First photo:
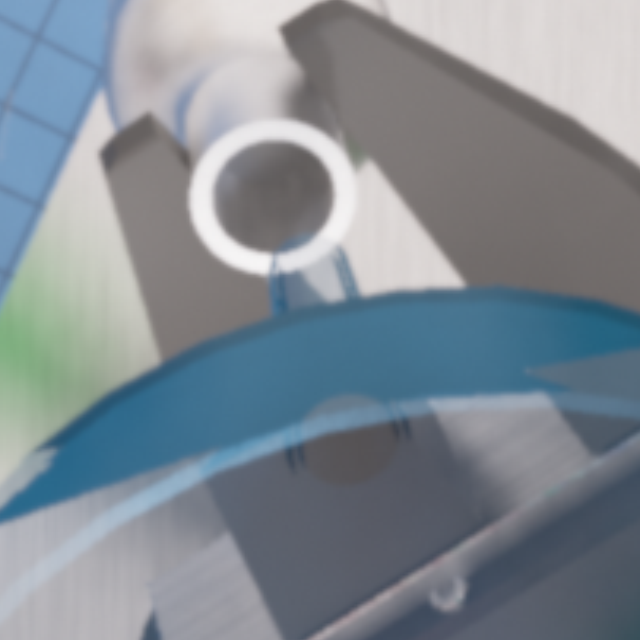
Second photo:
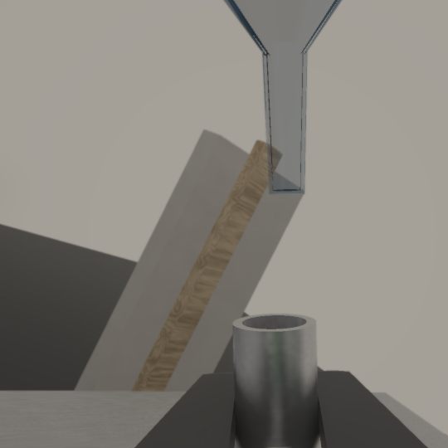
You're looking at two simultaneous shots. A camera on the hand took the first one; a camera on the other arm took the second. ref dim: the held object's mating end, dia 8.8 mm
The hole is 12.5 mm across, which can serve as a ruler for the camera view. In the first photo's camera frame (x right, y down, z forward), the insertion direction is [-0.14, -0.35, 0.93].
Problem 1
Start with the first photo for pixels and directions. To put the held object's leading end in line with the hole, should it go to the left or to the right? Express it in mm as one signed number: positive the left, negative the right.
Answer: 2

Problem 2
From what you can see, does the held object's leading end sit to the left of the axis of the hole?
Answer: no

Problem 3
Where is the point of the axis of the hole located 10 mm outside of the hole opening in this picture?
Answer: x=280, y=239

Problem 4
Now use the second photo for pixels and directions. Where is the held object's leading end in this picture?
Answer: x=286, y=194

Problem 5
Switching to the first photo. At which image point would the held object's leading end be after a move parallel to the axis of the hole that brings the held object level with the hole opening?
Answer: x=288, y=164

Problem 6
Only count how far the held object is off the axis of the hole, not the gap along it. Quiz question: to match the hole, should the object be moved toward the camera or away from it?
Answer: Away from it

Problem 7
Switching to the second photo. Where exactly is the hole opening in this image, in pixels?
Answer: x=274, y=321

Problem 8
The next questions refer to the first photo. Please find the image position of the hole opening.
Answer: x=273, y=197

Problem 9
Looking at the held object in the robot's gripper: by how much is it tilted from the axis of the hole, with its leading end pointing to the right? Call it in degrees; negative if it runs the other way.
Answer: -1

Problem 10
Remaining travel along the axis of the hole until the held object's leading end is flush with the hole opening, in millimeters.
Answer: 25 mm

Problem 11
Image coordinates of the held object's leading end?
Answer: x=309, y=271

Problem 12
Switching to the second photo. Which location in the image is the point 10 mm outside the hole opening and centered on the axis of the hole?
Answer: x=272, y=269

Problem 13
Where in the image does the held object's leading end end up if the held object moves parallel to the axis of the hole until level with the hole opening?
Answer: x=290, y=319

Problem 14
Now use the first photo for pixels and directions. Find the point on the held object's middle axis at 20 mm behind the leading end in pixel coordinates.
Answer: x=335, y=386

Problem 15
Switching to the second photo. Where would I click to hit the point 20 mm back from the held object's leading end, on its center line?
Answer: x=285, y=91

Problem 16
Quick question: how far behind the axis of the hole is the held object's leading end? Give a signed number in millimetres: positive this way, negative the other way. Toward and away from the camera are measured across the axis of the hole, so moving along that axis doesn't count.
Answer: 2

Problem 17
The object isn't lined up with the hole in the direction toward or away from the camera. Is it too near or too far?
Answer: Too far
